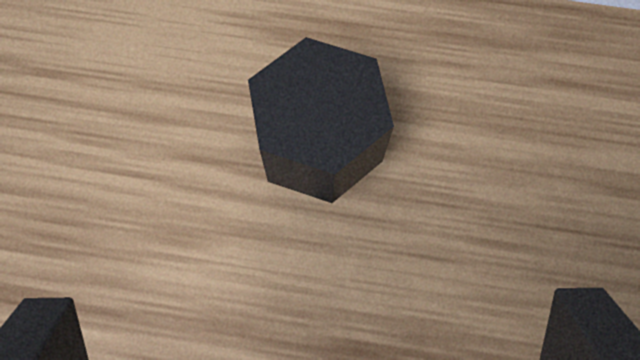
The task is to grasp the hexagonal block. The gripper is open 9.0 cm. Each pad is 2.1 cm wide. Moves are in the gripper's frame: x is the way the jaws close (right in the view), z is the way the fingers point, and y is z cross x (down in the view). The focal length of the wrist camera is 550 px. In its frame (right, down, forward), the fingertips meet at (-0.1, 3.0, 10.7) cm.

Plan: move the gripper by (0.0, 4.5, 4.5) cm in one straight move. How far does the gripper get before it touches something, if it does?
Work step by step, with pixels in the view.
Path of the gripper's tip: (315, 335) to (316, 347)
Height above the table: 12.0 cm to 5.7 cm
Nothing is in the way.
Answer: All the way
